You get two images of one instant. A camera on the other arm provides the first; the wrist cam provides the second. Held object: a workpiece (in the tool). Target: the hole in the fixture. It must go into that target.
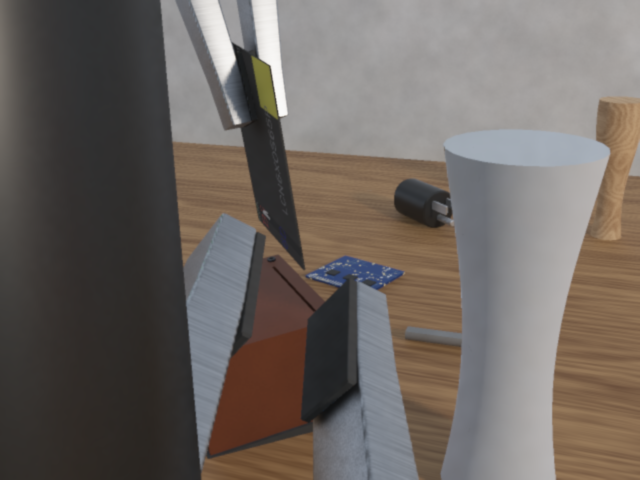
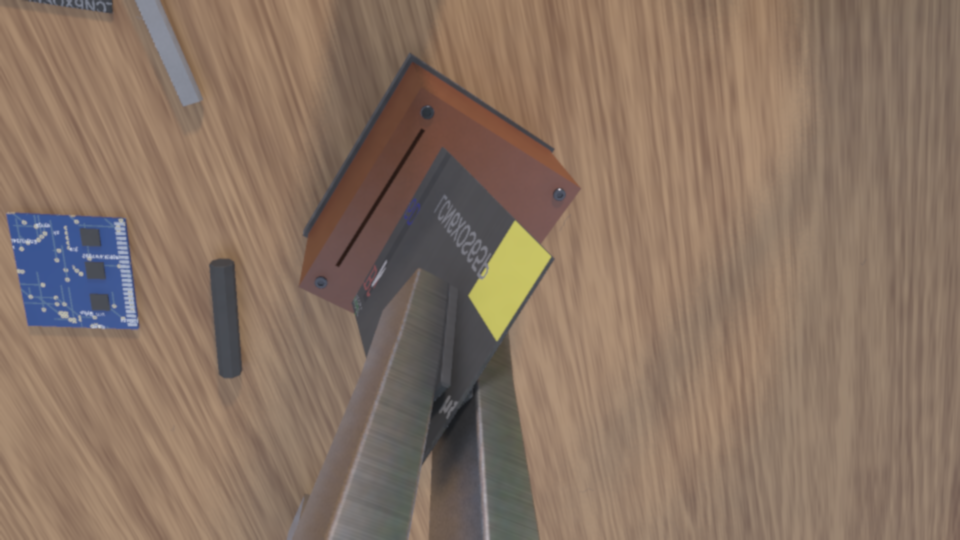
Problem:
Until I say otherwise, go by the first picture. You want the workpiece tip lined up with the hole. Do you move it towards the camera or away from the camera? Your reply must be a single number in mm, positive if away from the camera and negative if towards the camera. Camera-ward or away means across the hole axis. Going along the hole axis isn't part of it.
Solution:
3.9
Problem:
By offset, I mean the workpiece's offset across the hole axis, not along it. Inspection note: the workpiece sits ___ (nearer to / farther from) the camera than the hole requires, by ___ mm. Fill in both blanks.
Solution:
Nearer to, 3.9 mm
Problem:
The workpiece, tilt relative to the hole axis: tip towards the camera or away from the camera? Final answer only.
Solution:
Away
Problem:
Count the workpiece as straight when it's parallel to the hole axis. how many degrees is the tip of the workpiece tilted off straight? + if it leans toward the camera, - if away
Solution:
-7°
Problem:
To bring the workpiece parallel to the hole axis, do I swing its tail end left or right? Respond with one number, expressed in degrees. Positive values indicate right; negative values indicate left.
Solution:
3
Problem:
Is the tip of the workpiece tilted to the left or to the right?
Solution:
The tip is tilted to the right.
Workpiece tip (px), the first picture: (280, 243)
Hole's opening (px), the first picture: (292, 287)
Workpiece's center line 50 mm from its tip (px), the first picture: (261, 137)
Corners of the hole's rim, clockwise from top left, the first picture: (272, 267), (275, 266), (315, 310), (312, 311)
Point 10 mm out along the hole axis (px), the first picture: (290, 267)
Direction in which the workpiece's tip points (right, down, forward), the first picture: [0.13, 0.86, 0.49]
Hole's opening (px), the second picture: (378, 200)
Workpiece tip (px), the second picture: (396, 227)
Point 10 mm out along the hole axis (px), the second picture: (379, 211)
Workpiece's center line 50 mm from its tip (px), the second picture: (433, 298)
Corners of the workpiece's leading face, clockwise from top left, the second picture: (439, 150), (442, 152), (356, 299), (353, 298)
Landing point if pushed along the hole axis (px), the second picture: (393, 199)
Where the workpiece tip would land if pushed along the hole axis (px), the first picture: (286, 291)
